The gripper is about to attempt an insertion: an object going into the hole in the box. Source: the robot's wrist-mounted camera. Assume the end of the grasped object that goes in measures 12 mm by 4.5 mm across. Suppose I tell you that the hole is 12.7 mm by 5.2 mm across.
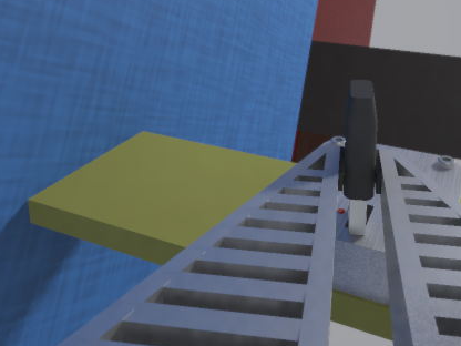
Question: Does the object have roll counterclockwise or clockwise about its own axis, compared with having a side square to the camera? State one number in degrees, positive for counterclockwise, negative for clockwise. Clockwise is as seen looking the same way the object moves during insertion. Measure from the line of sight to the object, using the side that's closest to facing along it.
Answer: 2
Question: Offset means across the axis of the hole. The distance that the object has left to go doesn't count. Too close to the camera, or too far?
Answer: Too close.
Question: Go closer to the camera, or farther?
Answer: Farther.
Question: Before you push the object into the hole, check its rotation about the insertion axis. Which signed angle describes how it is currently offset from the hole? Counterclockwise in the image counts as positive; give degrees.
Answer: +16°
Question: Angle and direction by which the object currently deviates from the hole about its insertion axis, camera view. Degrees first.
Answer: 16° counterclockwise
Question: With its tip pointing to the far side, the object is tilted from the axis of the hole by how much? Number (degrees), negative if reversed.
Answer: 0
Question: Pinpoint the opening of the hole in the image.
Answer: x=359, y=216
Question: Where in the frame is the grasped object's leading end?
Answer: x=356, y=221
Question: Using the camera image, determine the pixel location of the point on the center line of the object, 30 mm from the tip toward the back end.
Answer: x=360, y=118
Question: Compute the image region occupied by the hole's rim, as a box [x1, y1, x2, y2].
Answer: [344, 202, 374, 231]
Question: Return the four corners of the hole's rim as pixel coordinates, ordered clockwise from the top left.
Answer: x=356, y=202, x=374, y=206, x=363, y=231, x=344, y=227
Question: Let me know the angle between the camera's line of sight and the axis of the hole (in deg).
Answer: 56°
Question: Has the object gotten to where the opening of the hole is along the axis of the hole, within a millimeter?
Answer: yes
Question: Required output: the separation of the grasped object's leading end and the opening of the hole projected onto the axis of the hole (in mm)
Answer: 0.2 mm
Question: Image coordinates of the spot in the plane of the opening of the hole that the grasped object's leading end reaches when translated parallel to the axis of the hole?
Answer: x=356, y=222
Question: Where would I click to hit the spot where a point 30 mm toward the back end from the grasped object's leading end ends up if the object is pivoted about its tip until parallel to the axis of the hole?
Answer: x=361, y=118
